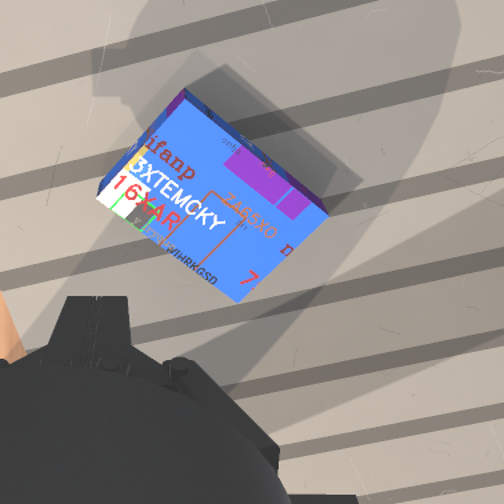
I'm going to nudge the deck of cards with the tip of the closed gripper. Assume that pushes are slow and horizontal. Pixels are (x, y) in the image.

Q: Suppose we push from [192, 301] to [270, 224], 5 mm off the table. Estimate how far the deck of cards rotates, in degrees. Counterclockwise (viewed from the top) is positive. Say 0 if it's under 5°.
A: 45
